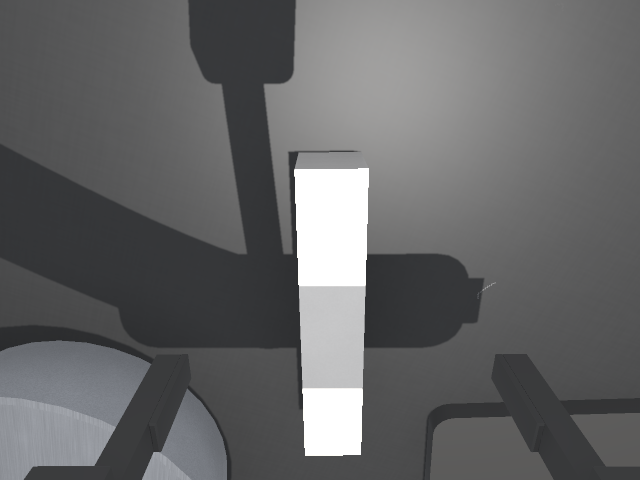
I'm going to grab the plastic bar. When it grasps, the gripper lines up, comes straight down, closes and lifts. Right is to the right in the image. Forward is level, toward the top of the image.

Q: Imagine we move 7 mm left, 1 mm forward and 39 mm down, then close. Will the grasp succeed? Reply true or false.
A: true

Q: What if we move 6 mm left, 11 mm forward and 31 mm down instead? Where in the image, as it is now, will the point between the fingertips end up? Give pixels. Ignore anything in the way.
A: (324, 293)

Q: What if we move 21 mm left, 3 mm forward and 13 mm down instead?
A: (283, 337)
